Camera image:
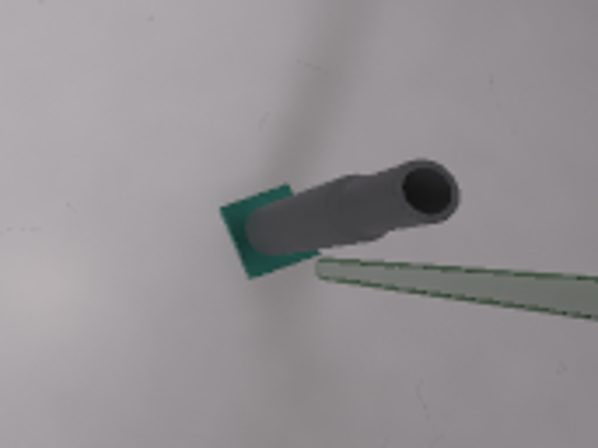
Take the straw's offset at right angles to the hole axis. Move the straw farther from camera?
Yes
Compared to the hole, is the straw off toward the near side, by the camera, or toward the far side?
Toward the near side, 25.6 mm.
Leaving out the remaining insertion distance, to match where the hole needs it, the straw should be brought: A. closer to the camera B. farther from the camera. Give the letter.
B
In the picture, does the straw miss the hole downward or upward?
It misses downward in the picture.
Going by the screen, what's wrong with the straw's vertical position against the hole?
It's low
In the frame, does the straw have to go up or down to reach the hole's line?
It has to go up in the frame.
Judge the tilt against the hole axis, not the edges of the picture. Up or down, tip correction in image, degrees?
Down 4°
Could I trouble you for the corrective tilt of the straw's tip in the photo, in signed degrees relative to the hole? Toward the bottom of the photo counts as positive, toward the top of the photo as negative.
+4°
